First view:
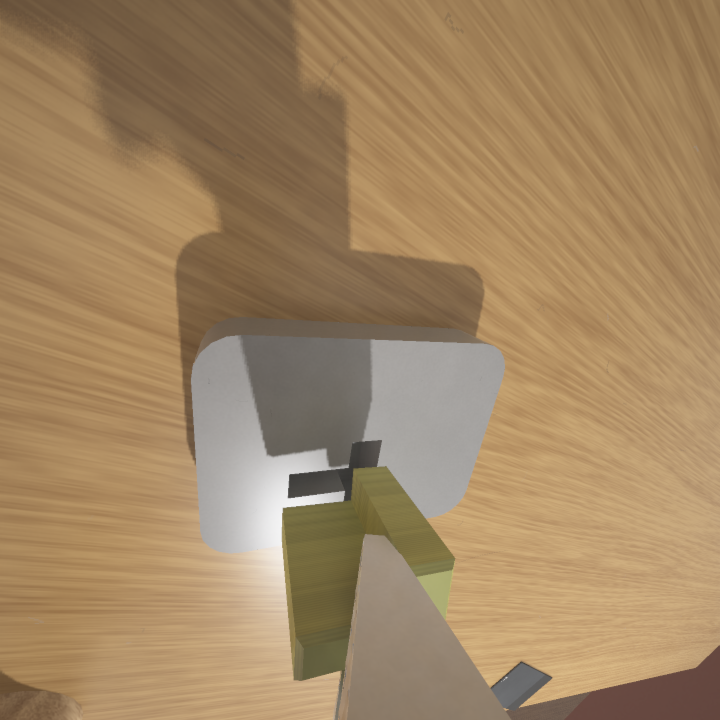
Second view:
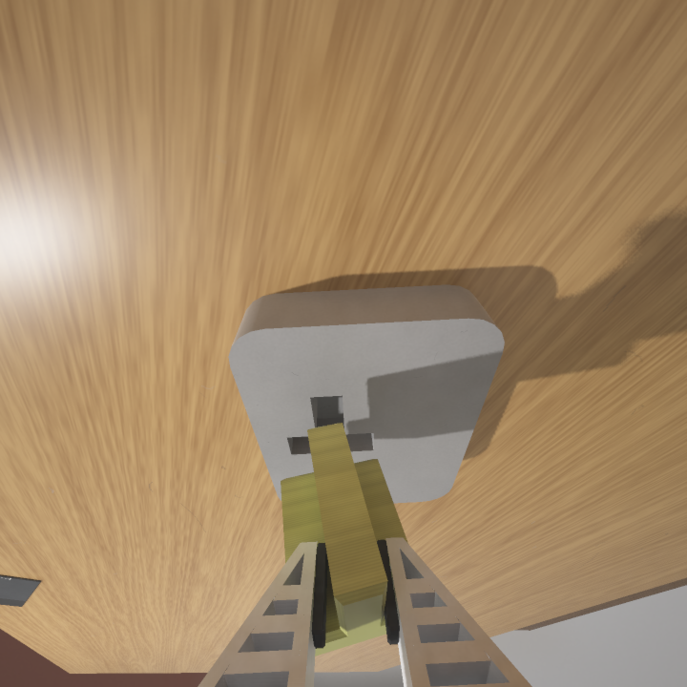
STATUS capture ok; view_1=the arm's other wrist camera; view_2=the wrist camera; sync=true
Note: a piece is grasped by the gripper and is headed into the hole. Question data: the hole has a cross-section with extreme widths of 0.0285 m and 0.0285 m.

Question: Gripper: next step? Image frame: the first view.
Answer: Swing the piece's tail end 11° away from the viewer, pivoting on its leading end. Move the piece 3 mm to the right and 1 mm away from the viewer. Then slide it straight in.
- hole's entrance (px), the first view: (333, 481)
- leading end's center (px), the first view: (333, 513)
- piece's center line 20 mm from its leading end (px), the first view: (352, 570)
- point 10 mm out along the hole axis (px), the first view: (342, 504)
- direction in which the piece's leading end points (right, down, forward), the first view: [-0.29, -0.21, 0.93]
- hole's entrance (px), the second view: (329, 427)
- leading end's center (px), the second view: (328, 456)
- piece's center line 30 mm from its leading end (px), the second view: (354, 581)
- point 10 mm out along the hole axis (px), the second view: (329, 455)
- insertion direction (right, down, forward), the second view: [-0.03, -0.64, 0.77]
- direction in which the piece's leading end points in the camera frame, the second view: [-0.22, -0.57, 0.79]
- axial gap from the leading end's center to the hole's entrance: 13 mm
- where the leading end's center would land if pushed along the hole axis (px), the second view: (328, 420)
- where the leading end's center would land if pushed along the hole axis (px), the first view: (323, 482)

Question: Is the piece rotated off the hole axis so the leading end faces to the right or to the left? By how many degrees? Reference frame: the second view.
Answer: left, 10°

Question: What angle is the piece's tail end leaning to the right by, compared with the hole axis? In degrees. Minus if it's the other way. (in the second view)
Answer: 10
